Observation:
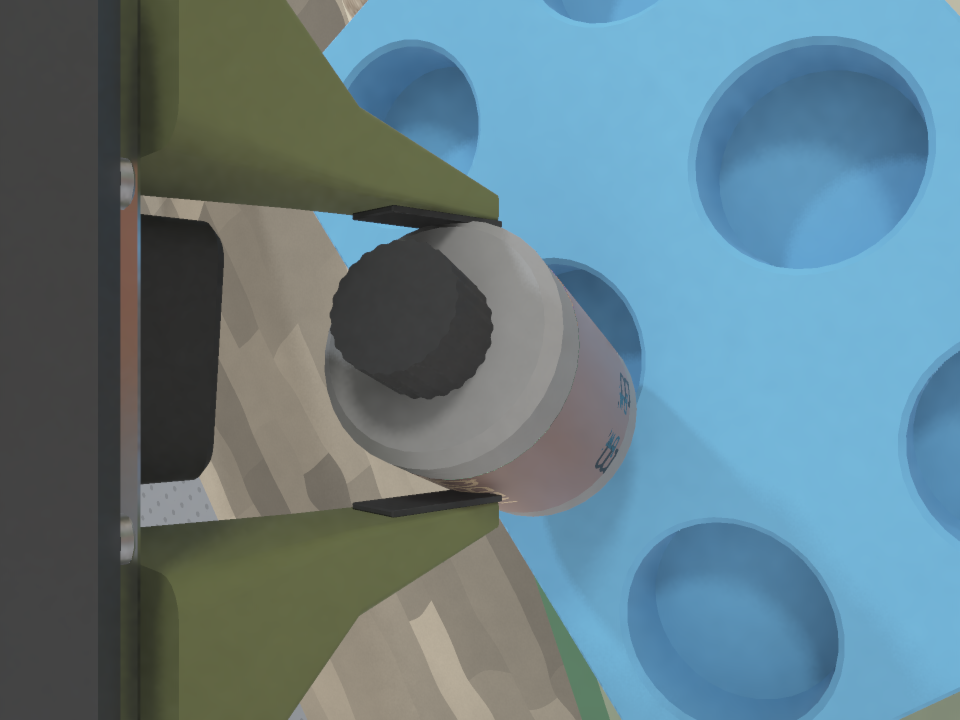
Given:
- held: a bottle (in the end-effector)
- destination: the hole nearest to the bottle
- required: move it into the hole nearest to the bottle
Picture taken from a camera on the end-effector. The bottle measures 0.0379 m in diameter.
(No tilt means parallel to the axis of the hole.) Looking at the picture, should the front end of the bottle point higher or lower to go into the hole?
higher
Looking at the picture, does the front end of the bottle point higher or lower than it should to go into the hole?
lower
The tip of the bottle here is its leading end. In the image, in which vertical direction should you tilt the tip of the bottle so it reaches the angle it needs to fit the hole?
Up
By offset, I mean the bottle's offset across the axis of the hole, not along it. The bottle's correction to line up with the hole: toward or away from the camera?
Away
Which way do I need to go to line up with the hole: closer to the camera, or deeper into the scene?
Deeper into the scene.
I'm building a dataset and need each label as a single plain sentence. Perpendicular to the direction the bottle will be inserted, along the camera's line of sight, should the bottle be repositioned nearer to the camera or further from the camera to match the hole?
It should be repositioned further from the camera.
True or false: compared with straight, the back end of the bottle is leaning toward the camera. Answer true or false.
true
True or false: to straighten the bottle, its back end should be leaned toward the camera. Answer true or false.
false
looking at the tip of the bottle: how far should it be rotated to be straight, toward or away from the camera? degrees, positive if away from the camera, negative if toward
-8°
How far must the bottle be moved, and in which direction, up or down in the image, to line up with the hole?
11.0 mm up
